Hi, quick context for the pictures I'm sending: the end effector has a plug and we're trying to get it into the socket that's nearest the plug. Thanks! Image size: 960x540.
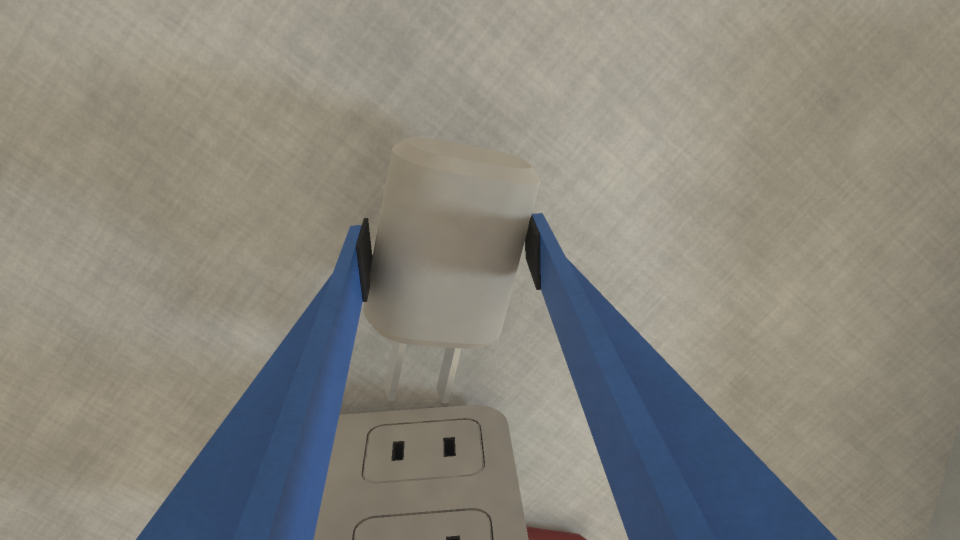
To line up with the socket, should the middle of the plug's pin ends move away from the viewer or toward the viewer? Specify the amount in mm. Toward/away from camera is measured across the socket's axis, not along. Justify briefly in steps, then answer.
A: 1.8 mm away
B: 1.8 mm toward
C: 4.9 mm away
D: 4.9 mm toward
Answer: Tip at (415, 395), socket at (423, 448)
Gap along the axis ≈ 18.5 mm
Pushed straight in, it lands at (422, 461)
Its miss has a component of 12.4 px toward the viewer
Scale that way ≈ 2.52 px/mm
Offset = 12.4 / 2.52 = 4.9 mm
Final answer: C
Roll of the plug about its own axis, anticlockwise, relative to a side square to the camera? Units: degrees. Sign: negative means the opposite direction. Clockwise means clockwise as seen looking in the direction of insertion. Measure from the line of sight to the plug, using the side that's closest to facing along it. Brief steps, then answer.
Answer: Across its tip, its midline runs from (385, 394) to (445, 397)
Square to the camera, that would run from (385, 389) to (445, 402)
So it's rolled about 18° anticlockwise
Final answer: 18
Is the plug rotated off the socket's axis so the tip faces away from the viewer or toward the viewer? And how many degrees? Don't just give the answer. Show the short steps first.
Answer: If it were straight, the plug would be seen about 58° from end-on
It's seen about 60° from end-on
Its back end leans 60 - 58 = 2° away from the viewer, so its tip points toward the viewer
Final answer: 2 deg toward
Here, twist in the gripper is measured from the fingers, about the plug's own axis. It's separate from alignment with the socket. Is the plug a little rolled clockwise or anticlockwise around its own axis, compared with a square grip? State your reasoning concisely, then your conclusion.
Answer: Across its tip, its midline runs from (385, 394) to (445, 397)
Square in the fingers, that would run from (385, 390) to (445, 400)
So it's rolled about 13° anticlockwise
Final answer: anticlockwise
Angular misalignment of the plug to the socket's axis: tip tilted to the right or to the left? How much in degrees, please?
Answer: 16 deg left
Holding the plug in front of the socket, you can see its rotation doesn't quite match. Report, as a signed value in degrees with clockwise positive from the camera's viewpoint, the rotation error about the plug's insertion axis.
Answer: -12 degrees
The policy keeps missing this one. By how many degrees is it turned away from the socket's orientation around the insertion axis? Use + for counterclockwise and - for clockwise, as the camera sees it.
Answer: 12°
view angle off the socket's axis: 54 deg
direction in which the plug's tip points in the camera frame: [-0.22, 0.92, 0.32]
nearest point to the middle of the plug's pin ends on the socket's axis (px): (417, 384)
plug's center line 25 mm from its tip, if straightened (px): (406, 297)
